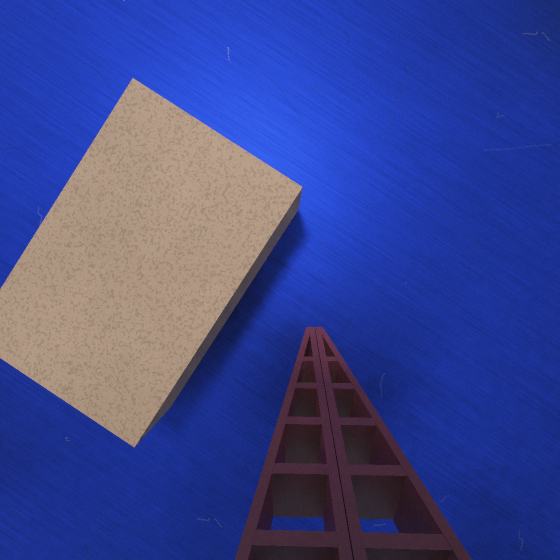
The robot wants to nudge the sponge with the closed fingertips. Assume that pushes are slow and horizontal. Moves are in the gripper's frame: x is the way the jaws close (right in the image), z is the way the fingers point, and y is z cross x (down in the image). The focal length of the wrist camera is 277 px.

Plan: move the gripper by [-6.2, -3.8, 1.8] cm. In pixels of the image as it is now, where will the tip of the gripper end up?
[144, 223]

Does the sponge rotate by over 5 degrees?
Yes
